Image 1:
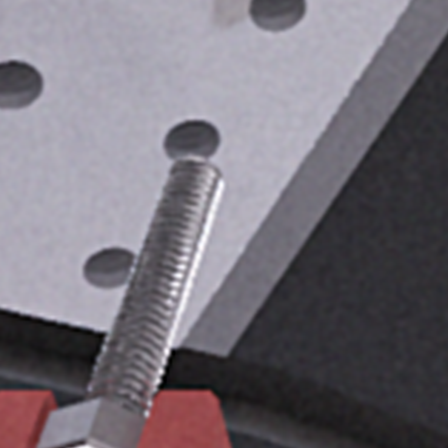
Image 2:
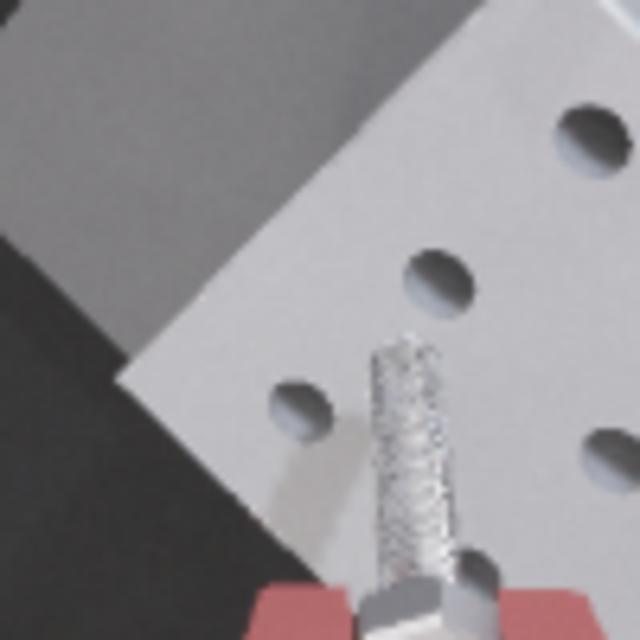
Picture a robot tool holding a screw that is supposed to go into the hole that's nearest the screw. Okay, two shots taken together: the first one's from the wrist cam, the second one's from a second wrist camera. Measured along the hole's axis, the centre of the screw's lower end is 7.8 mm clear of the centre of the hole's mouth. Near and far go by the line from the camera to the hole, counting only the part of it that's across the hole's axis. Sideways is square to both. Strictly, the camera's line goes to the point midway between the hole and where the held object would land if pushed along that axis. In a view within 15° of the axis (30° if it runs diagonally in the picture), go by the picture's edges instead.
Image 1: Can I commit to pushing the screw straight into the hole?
Not yet. Swing the screw's tail end 23 degrees right, pivoting on its leading end. Move the screw 2.3 mm to the far side. Then slide it straight in.
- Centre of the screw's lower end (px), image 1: (196, 175)
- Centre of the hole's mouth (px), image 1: (192, 142)
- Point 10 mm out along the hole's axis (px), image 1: (211, 207)
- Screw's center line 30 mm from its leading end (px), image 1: (107, 432)
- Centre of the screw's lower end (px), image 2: (404, 365)
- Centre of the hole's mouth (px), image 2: (438, 284)
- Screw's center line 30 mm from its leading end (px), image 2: (422, 632)
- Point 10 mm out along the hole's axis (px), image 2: (387, 348)
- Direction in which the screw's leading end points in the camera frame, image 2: [0.02, -0.52, 0.85]
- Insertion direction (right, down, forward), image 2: [0.41, -0.48, 0.78]
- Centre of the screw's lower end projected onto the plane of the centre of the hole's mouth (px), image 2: (444, 315)
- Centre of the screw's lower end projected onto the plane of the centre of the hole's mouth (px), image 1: (181, 124)
